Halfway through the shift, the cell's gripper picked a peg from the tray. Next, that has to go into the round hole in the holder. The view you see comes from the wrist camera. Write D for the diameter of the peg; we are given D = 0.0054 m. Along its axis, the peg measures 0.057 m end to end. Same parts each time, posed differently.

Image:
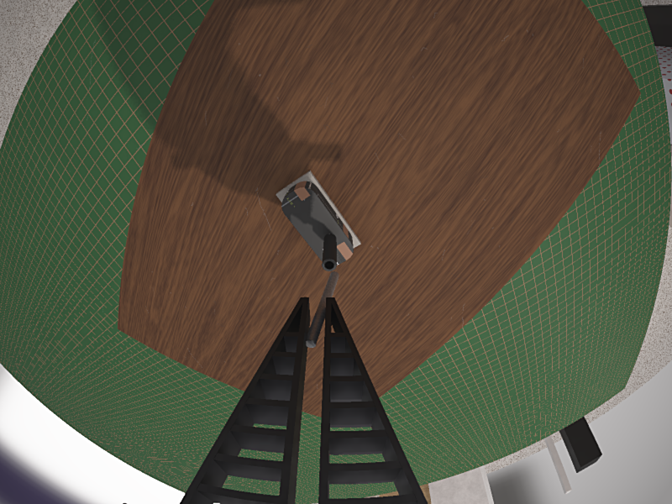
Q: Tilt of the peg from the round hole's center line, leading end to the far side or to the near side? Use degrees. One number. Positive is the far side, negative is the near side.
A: 0
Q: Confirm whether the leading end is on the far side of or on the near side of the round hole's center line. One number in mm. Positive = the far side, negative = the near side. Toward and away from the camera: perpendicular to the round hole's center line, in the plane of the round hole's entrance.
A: 1
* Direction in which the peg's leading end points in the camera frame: [0.19, -0.49, 0.85]
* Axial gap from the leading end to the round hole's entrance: 9 mm

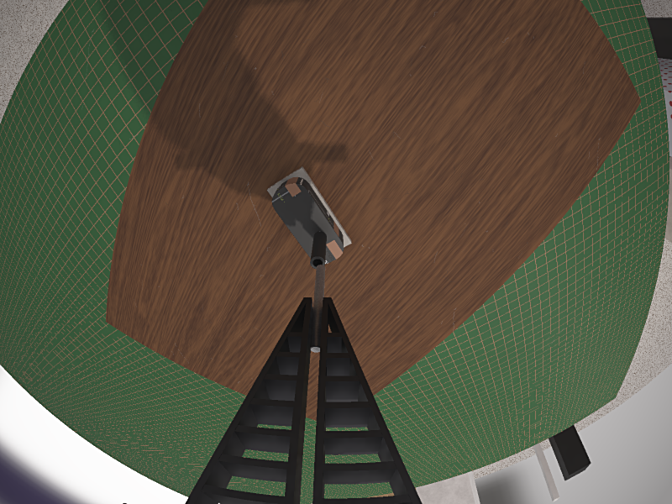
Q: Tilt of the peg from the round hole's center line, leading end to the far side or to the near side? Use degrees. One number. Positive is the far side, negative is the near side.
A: -8
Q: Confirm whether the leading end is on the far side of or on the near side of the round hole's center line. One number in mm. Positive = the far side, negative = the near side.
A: -1
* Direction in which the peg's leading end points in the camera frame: [0.00, -0.62, 0.79]
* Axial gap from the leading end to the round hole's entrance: 6 mm
